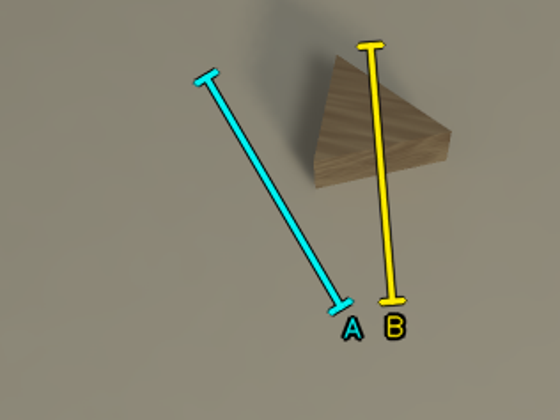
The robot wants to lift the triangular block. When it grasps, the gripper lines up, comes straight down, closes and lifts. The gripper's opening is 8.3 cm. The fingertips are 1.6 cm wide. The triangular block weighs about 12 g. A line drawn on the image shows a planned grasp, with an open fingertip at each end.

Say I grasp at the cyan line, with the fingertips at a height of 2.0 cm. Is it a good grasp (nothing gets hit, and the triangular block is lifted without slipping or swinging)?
No.
